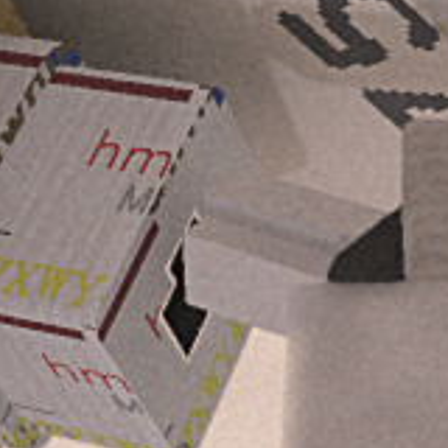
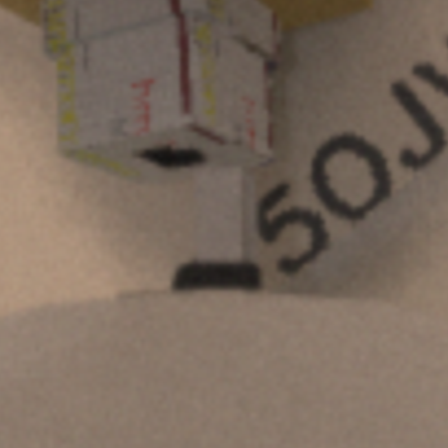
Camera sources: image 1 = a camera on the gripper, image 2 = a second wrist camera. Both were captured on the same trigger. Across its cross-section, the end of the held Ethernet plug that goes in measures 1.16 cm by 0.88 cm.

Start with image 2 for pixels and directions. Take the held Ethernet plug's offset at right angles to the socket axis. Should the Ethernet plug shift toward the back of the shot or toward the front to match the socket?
Toward the back

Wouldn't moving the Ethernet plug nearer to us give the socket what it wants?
No

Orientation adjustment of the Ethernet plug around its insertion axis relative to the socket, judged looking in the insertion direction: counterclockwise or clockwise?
counterclockwise

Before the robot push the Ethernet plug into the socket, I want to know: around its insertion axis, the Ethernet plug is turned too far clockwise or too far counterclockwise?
Too far clockwise

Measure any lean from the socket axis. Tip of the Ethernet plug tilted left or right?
Right

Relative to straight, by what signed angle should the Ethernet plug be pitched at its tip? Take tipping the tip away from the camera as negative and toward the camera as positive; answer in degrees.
+9°
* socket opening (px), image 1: [201, 278]
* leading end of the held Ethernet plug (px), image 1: [225, 237]
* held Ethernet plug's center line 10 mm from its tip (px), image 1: [323, 269]
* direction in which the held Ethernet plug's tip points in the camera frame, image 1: [-0.85, -0.21, 0.49]
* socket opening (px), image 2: [169, 157]
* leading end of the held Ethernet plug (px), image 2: [218, 182]
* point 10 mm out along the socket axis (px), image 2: [172, 220]
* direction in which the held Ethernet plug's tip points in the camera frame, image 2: [-0.01, -0.95, 0.31]
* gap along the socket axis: 5.4 mm
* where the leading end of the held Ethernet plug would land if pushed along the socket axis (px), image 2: [216, 147]
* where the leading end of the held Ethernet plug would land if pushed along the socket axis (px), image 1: [169, 227]

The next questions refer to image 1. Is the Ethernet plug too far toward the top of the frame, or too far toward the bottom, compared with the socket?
Too far toward the top

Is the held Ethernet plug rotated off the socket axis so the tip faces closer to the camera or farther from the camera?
farther

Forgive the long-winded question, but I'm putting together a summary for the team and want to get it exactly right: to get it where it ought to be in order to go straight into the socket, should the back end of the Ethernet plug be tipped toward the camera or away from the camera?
Away
